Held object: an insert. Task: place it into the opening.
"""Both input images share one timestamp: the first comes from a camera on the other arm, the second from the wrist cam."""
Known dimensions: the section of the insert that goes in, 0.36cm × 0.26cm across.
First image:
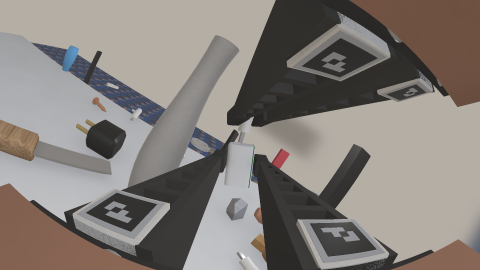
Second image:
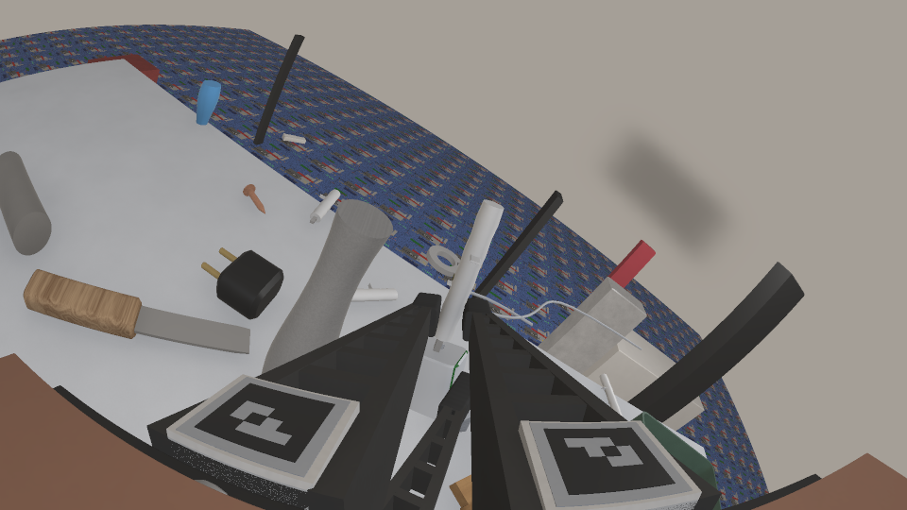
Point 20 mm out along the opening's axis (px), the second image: (447, 306)
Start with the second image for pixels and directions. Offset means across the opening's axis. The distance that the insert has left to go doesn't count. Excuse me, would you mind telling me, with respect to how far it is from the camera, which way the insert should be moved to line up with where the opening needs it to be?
Farther from the camera
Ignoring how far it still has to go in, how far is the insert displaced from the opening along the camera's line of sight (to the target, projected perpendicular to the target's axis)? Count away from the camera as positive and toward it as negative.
-5 mm
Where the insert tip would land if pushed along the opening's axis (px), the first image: (239, 144)
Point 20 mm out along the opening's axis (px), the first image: (242, 117)
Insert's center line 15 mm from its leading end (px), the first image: (245, 123)
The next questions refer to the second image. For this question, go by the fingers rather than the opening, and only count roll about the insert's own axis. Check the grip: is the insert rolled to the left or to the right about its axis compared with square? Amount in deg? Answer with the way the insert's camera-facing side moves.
Unclear from this view: somewhere between 12° left and 41° right. A closer look or another angle would help.
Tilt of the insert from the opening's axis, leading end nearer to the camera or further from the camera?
Further
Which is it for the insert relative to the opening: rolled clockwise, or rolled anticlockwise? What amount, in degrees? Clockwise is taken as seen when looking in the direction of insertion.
Unclear from this view: somewhere between 4° anticlockwise and 57° anticlockwise. A closer look or another angle would help.
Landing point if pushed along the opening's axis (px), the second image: (435, 351)
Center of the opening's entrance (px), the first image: (239, 143)
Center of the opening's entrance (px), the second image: (440, 346)
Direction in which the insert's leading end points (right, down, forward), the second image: [-0.33, 0.88, 0.33]
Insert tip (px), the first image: (239, 142)
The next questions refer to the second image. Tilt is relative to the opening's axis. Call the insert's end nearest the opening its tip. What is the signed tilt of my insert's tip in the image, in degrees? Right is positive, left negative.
-10°
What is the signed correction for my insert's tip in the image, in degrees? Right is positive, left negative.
10°
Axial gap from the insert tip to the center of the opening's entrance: 1 mm
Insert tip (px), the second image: (436, 349)
